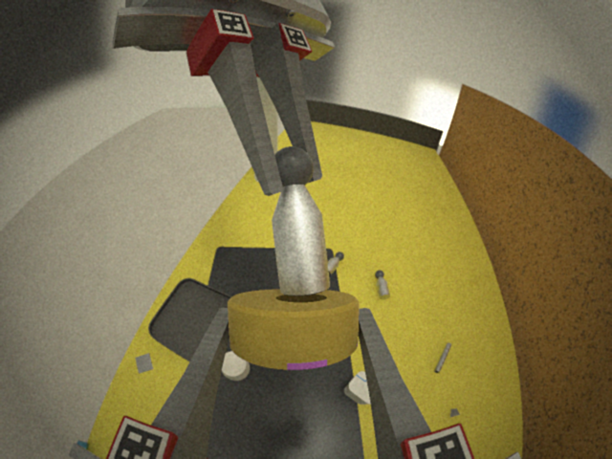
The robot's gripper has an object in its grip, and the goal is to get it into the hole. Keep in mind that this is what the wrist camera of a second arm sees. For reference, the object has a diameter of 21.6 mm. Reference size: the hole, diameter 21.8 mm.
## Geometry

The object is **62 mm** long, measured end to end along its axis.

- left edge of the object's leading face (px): (282, 291)
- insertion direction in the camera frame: [0.01, 0.99, -0.11]
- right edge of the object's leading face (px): (328, 286)
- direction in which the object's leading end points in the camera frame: [0.12, 0.99, -0.01]
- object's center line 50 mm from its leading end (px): (292, 174)
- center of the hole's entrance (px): (301, 297)
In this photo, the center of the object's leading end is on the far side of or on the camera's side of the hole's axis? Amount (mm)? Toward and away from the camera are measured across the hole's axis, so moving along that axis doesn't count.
Can't tell exactly from this view: probably between 7.0 mm to the camera's side and 4.0 mm to the far side. I'd look again from closer, or from another side.
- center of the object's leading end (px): (305, 289)
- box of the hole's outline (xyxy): [275, 293, 326, 302]
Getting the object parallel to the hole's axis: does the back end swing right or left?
right
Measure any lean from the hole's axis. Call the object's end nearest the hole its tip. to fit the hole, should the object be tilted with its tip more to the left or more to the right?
left
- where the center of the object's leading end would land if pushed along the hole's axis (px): (305, 296)
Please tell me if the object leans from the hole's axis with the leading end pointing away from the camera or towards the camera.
away
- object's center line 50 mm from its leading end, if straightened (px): (304, 177)
